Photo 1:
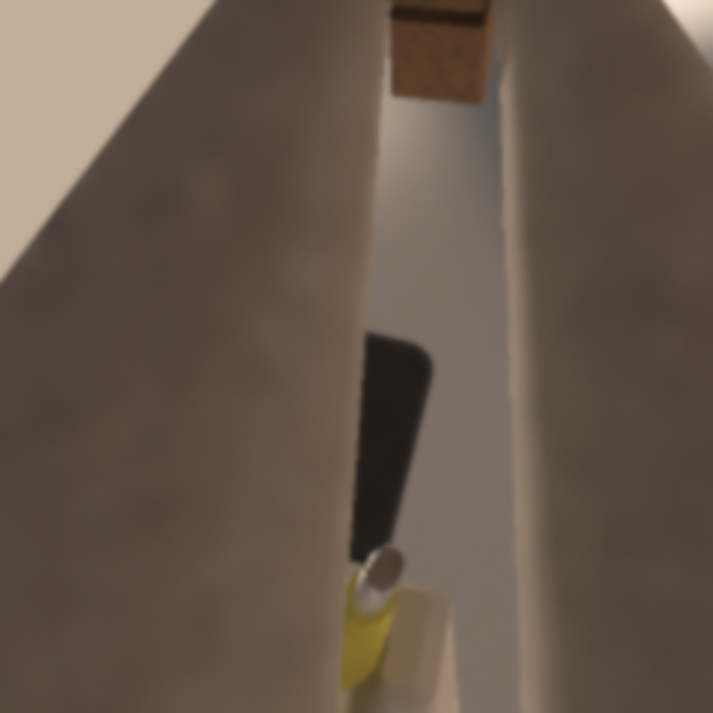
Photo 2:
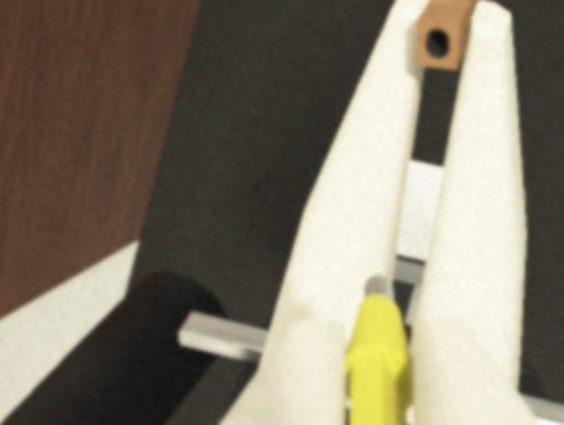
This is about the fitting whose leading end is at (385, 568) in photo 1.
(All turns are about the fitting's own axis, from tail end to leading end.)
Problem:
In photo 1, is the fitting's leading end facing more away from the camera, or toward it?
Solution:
Toward
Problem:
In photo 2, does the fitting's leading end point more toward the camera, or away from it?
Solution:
Away
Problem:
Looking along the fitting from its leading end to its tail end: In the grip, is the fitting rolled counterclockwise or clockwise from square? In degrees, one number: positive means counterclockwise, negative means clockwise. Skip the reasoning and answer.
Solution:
-22
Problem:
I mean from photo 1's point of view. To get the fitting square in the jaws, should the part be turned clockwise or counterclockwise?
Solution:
Counterclockwise
